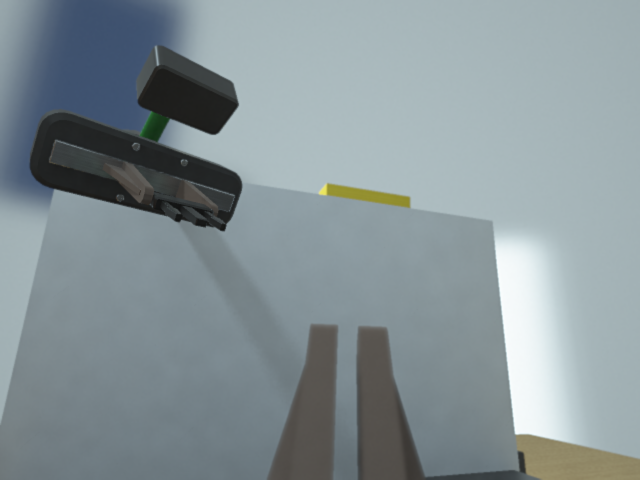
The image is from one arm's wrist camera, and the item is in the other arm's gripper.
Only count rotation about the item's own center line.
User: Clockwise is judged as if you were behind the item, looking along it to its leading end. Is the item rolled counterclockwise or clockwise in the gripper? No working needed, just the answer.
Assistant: Clockwise
